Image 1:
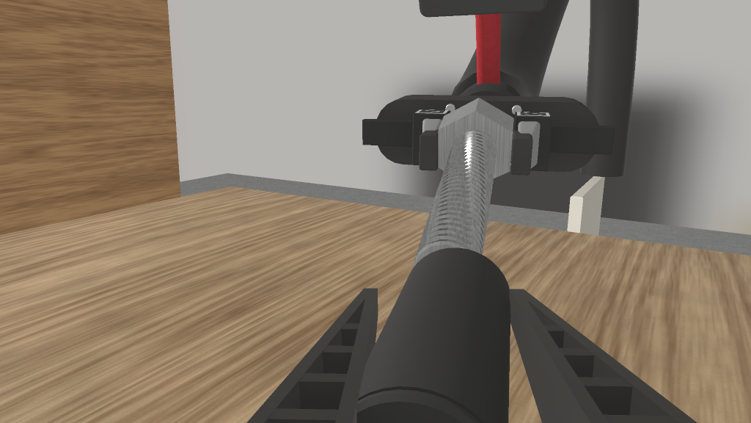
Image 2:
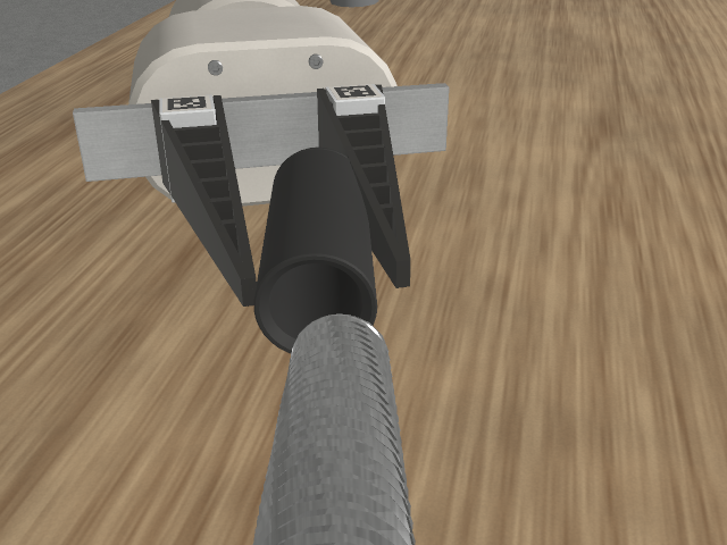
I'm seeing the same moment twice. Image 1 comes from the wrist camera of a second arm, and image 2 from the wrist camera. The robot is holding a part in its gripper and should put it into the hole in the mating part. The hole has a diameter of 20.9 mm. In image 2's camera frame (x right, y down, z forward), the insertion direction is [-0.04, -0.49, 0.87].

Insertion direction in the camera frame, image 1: [-0.24, 0.26, -0.93]
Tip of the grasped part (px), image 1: (445, 270)
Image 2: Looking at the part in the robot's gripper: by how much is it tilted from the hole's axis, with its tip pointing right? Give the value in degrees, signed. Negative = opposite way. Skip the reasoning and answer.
1
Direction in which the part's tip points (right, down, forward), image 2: [-0.02, -0.26, 0.96]
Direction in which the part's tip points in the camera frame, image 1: [-0.25, 0.49, -0.84]
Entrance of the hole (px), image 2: (315, 309)
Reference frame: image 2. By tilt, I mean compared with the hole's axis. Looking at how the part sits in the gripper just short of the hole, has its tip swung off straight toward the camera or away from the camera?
Its tip has swung 14° away from the camera.
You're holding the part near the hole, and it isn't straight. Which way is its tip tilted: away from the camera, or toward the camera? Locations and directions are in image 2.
away
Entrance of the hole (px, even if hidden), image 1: (457, 296)
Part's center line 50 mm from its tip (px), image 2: (336, 494)
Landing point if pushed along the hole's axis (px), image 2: (338, 309)
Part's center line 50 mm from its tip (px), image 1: (464, 192)
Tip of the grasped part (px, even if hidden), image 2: (339, 358)
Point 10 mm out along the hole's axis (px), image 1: (460, 282)
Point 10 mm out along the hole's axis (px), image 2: (315, 334)
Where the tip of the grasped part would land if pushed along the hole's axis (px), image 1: (437, 295)
